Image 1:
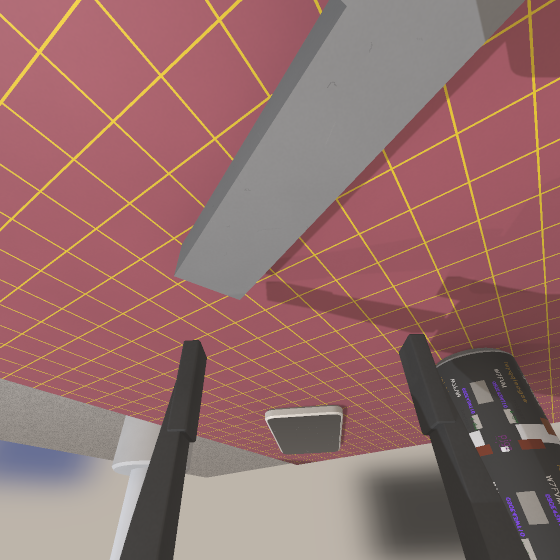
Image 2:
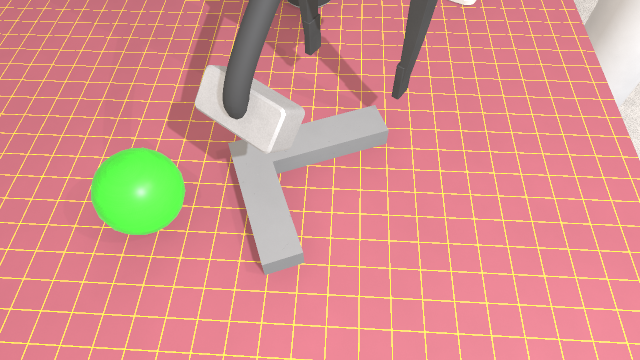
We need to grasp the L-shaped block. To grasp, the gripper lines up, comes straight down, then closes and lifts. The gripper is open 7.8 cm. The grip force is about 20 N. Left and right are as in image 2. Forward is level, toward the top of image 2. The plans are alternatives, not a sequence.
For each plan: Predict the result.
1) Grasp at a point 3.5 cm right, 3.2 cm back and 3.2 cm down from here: A finger catches its edge, and pushes it aside.
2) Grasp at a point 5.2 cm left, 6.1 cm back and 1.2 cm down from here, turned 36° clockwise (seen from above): The fingers miss it, and close on air.
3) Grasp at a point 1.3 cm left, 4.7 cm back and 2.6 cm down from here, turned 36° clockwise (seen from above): It's held firmly, and lifts cleanly.
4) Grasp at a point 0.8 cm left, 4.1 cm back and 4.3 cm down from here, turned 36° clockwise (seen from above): A finger hits the table on the way in.
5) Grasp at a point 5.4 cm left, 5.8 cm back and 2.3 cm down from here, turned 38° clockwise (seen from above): It's held firmly, and lifts cleanly.
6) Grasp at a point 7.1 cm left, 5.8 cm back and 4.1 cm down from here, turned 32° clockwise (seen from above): A finger hits the L-shaped block on the way in.
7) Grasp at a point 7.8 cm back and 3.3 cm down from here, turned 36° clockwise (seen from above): A finger hits the L-shaped block on the way in.
